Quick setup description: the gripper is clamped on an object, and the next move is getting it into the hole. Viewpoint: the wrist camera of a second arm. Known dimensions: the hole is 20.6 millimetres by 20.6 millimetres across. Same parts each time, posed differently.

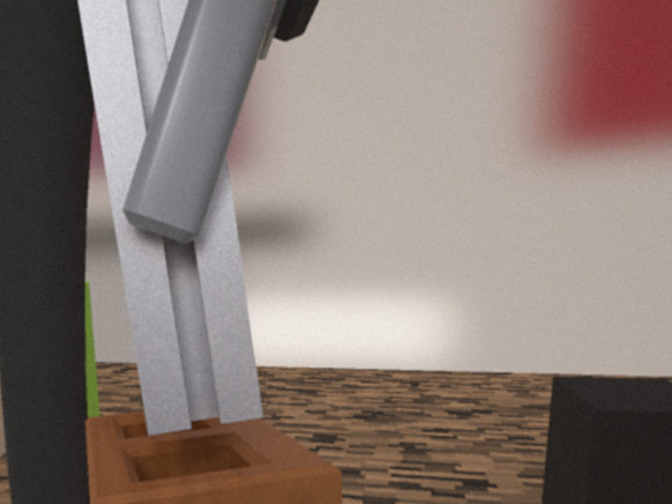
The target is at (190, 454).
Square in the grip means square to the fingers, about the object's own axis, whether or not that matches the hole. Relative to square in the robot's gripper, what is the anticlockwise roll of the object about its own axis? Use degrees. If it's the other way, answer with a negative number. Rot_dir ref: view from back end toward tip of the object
0
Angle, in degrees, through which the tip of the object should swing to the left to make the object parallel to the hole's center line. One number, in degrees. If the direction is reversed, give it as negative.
5
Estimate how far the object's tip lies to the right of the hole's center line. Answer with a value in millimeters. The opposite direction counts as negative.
3
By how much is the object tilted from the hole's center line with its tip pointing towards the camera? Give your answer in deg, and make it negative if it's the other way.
-1

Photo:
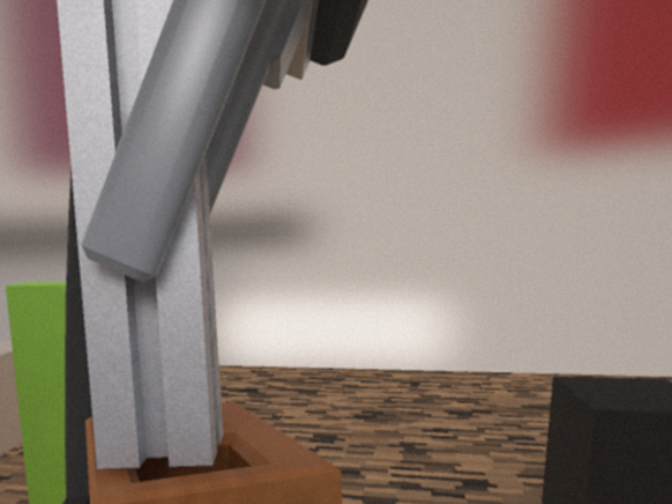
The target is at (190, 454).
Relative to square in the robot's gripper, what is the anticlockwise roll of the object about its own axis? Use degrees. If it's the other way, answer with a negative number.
0
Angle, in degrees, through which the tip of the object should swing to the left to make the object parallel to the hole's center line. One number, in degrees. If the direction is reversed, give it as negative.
0
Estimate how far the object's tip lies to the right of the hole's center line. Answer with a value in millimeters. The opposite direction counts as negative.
-5
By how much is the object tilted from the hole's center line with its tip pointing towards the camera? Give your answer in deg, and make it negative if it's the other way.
-1

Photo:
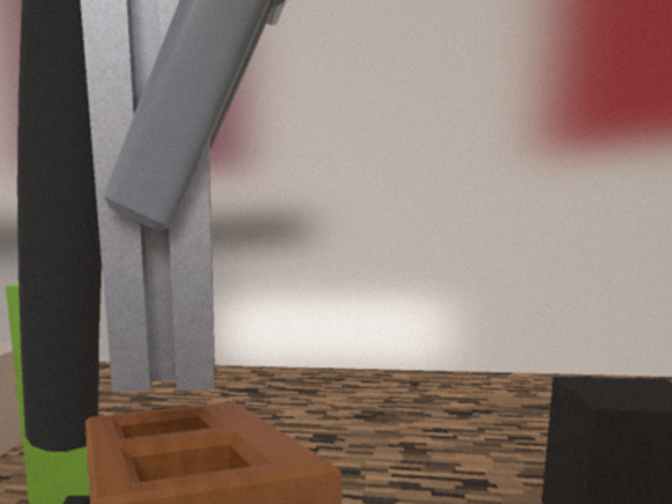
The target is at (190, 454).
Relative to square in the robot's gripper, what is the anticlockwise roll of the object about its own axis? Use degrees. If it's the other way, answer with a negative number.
0
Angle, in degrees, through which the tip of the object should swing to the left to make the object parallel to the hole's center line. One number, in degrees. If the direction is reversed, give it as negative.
-1
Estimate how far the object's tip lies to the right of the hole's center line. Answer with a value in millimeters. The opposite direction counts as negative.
-3
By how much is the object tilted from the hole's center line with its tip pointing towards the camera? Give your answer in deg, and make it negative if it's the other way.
-11

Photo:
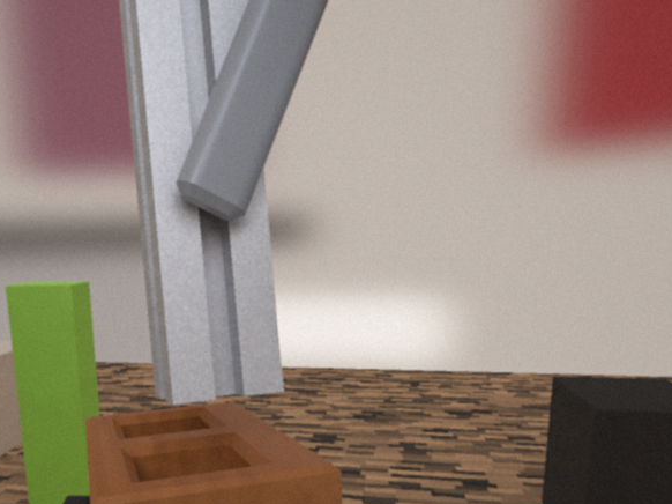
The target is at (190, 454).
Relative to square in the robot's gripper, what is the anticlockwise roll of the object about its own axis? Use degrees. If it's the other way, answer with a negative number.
-5
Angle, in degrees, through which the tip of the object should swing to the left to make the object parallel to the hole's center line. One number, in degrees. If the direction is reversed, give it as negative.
1
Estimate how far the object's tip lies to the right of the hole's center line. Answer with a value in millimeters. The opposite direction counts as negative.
6
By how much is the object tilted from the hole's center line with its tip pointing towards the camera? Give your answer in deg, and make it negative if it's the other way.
5

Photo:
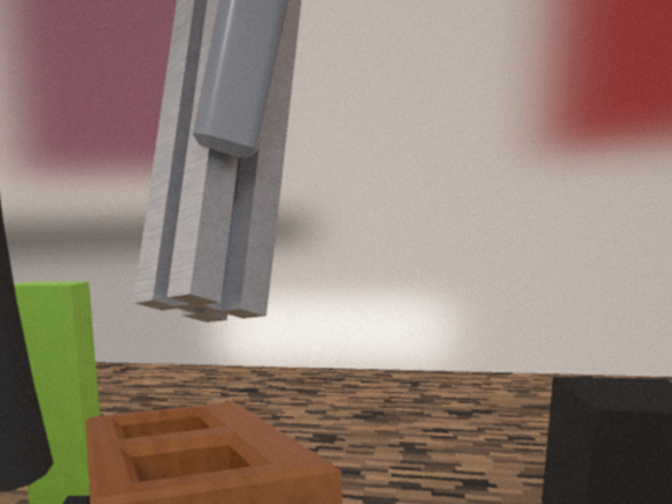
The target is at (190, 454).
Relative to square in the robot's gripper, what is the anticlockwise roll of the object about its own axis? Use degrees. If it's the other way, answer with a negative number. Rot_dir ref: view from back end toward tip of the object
21
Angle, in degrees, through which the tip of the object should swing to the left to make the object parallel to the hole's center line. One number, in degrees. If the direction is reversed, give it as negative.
-11
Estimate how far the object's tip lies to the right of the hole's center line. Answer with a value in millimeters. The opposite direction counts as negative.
4
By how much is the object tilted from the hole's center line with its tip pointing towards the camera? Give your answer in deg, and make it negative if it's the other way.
13

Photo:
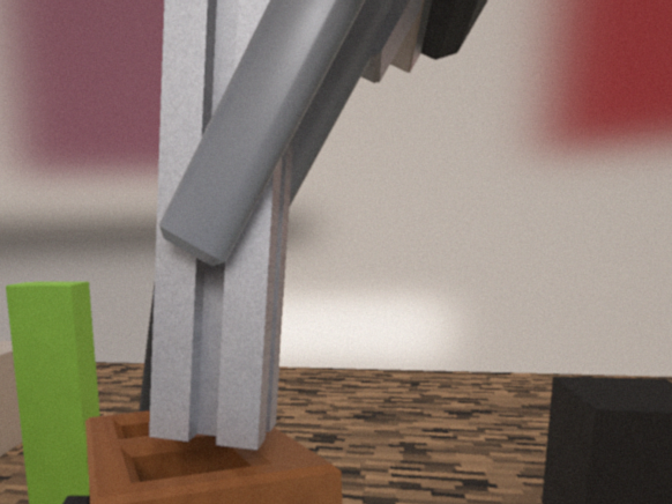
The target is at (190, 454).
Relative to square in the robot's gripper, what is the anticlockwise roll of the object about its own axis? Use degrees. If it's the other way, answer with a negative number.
0
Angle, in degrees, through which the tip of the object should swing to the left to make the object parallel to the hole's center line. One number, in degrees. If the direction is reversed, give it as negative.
-6
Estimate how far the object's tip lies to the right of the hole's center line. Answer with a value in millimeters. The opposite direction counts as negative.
5
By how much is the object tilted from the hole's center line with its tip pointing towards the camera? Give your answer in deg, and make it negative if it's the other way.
-2

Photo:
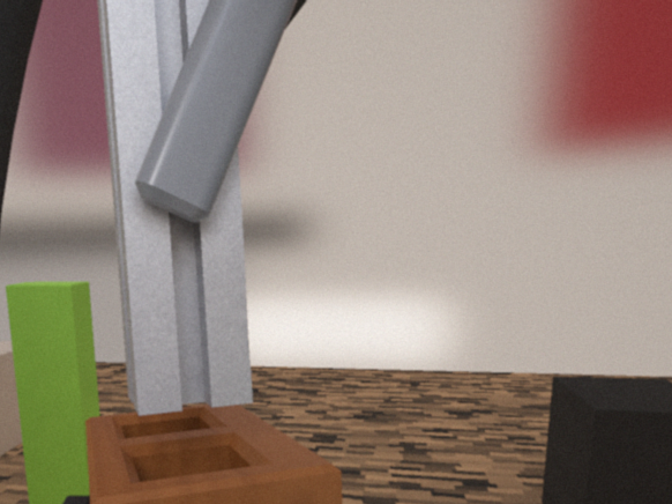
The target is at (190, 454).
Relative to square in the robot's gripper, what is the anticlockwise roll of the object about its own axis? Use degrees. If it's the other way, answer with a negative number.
0
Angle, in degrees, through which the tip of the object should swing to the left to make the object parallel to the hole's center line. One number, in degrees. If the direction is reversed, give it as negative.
0
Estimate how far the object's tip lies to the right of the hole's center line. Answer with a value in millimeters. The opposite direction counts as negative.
0
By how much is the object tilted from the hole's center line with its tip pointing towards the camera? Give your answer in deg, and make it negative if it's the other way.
0

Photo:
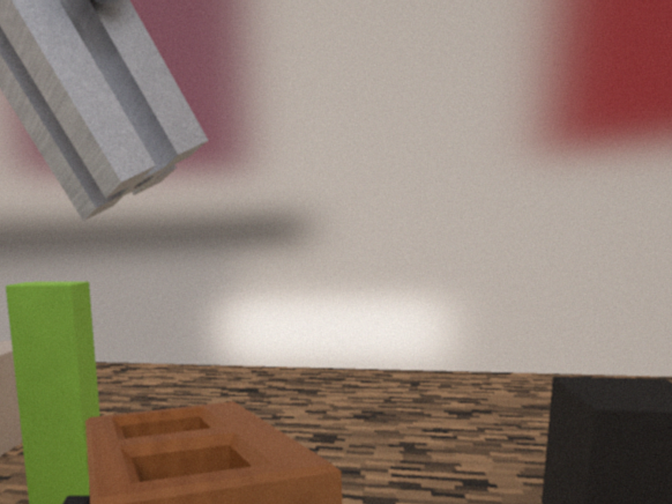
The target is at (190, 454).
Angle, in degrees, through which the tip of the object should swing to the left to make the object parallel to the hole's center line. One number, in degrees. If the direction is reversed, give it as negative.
28
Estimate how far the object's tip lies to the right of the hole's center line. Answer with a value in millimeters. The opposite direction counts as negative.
-5
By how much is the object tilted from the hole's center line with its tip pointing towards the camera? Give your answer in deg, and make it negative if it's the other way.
-4
